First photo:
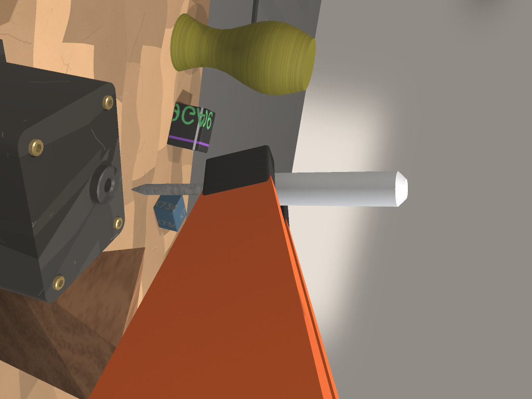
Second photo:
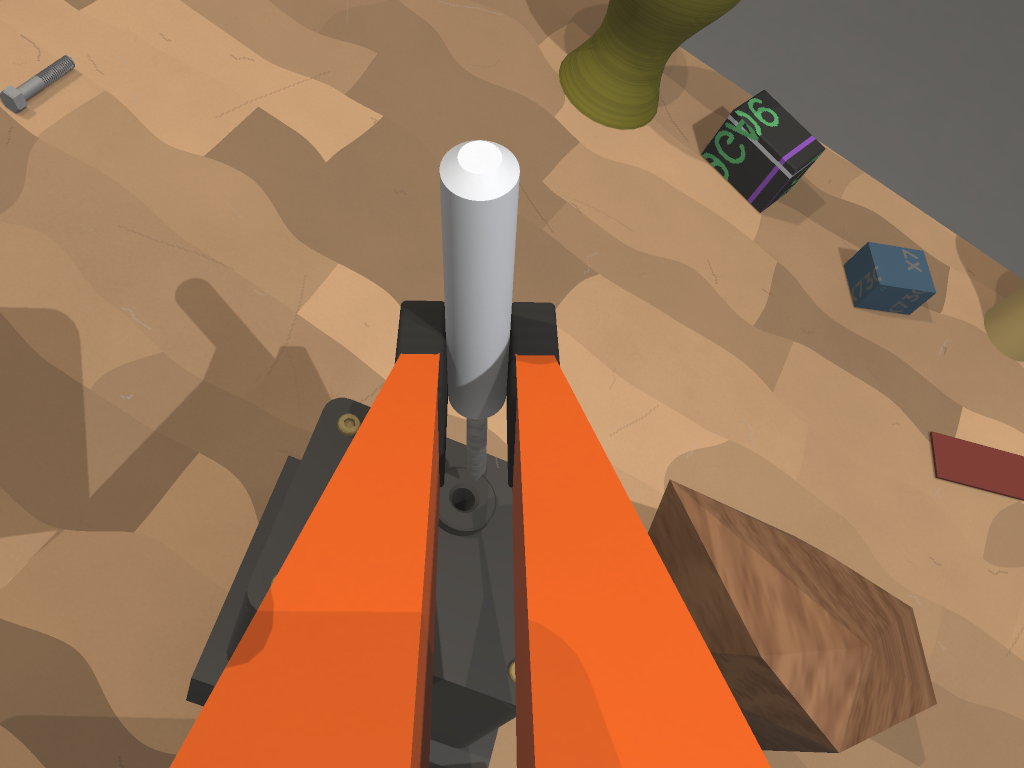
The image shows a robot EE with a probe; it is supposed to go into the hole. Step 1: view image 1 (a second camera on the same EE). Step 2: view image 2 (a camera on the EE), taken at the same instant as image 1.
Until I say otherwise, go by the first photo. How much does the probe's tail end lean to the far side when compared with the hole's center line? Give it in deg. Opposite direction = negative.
-12
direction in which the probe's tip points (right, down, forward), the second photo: [-0.03, 0.50, 0.86]
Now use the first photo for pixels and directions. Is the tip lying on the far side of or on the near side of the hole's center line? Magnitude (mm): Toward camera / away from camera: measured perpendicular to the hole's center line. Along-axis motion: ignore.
far side, 0.5 mm
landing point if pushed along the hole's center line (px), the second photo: (465, 494)
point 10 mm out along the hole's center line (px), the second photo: (479, 476)
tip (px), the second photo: (476, 479)
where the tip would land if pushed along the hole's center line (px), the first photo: (110, 184)
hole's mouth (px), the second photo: (464, 497)
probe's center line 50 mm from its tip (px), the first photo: (283, 189)
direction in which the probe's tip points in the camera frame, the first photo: [-0.92, -0.01, 0.39]
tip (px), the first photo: (131, 189)
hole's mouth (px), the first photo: (109, 185)
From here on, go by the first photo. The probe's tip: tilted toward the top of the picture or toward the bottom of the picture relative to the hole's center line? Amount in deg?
down, 11°
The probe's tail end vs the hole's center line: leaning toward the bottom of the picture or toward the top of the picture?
up
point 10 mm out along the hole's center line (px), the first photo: (138, 192)
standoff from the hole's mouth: 7.3 mm
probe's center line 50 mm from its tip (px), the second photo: (478, 324)
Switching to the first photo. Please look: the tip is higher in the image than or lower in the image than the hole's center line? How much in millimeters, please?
higher, 0.4 mm
